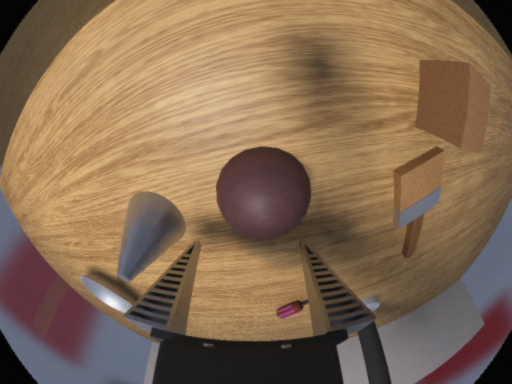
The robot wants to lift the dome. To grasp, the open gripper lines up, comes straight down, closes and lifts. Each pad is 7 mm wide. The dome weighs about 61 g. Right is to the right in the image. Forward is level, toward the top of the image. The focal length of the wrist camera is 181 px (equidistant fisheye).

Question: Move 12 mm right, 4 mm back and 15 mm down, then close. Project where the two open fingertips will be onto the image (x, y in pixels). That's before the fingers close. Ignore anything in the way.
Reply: [219, 234] and [309, 233]

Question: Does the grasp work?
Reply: No
